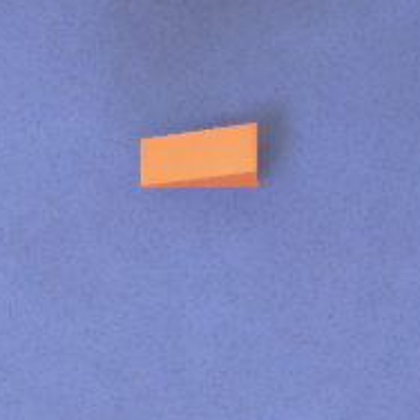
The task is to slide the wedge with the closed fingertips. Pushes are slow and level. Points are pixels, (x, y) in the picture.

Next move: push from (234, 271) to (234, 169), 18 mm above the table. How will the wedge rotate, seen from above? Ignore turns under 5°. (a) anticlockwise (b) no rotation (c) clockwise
a
